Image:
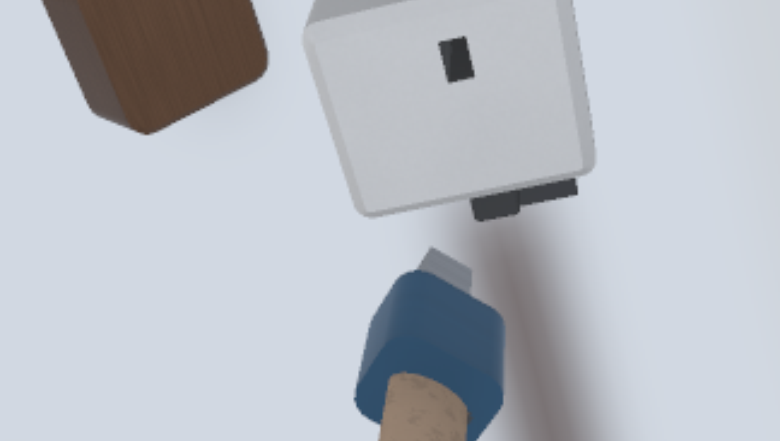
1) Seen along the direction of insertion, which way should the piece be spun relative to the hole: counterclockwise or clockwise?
It should be spun clockwise.
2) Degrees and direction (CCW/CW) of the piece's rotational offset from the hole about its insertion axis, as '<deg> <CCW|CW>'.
46 CCW
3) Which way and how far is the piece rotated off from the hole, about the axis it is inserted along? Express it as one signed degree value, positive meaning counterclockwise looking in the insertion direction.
+46°
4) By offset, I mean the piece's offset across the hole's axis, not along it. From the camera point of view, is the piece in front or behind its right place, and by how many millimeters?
Behind, 1.1 mm
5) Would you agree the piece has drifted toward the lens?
No
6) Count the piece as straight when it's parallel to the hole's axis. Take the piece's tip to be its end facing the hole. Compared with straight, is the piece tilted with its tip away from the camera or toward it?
It's tilted with its tip away from the camera.
